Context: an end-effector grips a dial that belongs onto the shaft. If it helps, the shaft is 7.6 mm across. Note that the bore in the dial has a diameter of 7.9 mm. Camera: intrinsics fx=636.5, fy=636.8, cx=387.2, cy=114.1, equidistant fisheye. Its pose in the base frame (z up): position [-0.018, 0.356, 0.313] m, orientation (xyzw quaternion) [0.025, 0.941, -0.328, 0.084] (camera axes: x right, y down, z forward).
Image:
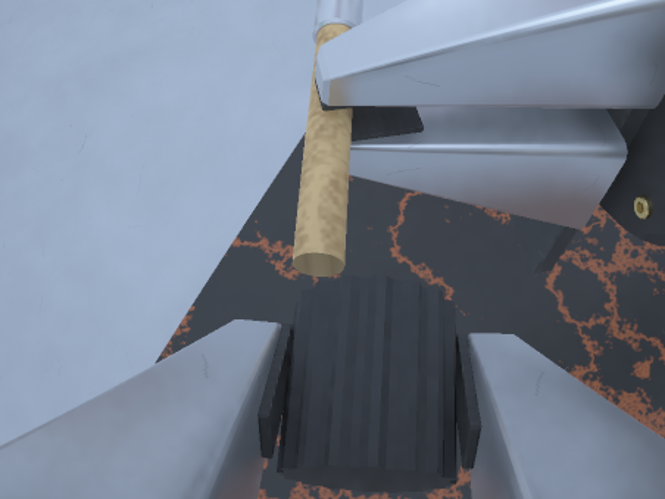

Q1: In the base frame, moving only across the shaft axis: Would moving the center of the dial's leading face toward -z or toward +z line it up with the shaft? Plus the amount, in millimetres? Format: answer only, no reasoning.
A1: +z, 1.5 mm
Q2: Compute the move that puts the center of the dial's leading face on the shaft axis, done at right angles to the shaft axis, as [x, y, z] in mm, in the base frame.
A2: [8.3, 0.0, 1.5]
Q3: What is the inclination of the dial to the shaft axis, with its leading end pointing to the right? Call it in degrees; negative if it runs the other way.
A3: +2
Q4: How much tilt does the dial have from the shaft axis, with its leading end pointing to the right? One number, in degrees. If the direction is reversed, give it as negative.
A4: +2
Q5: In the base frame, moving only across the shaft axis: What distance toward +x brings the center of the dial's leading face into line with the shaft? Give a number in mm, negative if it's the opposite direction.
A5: +8.3
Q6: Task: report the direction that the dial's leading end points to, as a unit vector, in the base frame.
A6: [-0.02, -1.00, -0.06]
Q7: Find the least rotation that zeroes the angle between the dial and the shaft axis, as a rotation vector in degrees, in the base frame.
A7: [-1, 0, 2]
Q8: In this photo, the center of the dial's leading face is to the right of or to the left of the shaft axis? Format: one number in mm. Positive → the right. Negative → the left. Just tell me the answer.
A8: +8.4
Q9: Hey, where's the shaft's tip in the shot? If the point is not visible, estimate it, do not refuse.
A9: (318, 265)
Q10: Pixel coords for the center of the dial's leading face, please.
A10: (375, 310)
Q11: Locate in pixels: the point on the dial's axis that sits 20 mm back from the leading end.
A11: (368, 450)
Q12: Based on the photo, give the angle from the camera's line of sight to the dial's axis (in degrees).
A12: 66°
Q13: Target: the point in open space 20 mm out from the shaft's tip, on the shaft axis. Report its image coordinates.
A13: (309, 397)
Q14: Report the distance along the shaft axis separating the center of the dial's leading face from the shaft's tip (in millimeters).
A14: 7.1 mm
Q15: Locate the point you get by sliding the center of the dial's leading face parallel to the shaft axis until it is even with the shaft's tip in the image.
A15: (376, 266)
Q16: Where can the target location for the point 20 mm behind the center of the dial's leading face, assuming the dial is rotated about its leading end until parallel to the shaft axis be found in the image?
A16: (373, 451)
